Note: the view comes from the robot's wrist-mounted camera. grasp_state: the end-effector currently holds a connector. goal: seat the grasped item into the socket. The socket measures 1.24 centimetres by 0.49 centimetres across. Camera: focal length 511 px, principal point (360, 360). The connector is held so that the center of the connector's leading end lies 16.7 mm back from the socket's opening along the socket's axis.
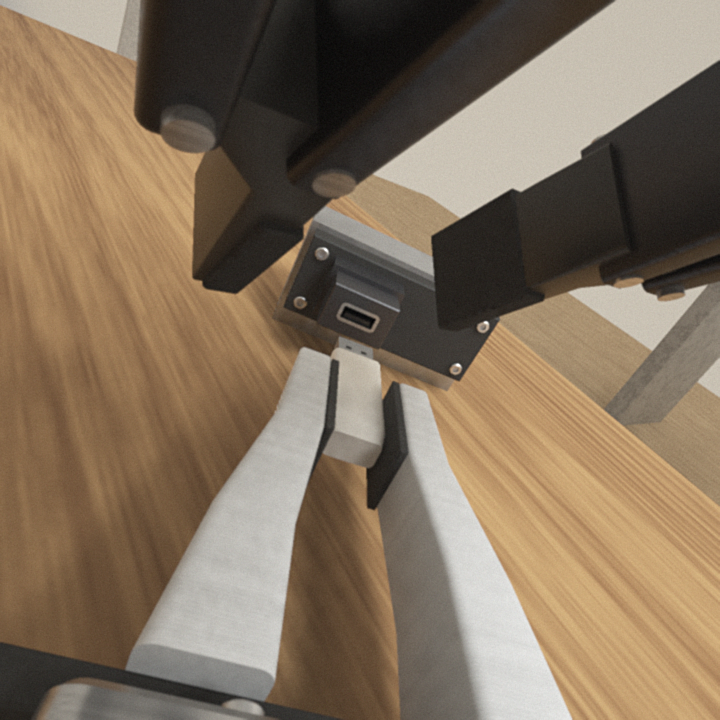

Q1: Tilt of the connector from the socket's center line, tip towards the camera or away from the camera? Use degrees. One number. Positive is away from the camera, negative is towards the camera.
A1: 0.0
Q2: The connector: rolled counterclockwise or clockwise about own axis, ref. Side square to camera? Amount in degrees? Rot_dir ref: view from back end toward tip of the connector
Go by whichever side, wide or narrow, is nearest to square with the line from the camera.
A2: 21.6 deg clockwise
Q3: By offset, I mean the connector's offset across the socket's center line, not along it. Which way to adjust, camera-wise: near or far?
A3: Near.
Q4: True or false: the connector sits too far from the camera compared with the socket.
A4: True
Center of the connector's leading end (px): (353, 348)
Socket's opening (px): (358, 317)
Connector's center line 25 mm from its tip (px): (352, 387)
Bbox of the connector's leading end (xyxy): [334, 336, 373, 359]
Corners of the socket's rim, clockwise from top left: (345, 305), (376, 318), (370, 330), (339, 316)
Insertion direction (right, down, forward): [0.00, -0.48, 0.88]
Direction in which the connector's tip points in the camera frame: [0.00, -0.48, 0.88]
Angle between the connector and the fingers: 0.0 deg
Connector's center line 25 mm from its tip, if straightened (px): (352, 387)
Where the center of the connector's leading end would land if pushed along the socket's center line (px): (354, 326)
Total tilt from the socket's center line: 0.0 deg
